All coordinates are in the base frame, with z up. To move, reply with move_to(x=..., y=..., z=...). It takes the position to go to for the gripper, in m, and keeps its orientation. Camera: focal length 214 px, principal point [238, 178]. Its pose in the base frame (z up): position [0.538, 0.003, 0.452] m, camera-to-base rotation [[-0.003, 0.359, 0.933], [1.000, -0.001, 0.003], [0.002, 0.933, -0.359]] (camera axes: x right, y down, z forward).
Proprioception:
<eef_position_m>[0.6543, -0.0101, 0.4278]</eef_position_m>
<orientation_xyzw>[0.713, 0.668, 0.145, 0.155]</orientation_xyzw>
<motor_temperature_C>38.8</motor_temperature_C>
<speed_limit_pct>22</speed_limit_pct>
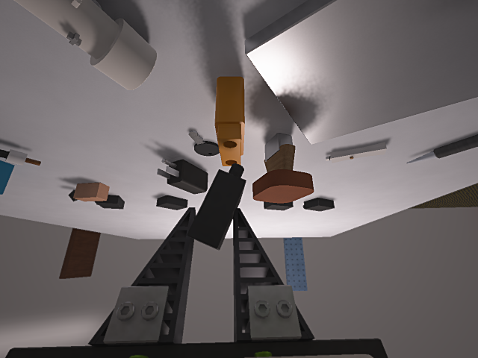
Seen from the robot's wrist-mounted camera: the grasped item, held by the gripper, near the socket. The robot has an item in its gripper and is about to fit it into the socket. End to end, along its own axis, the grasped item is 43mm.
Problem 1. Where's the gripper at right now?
[0.6543, -0.0101, 0.4278]
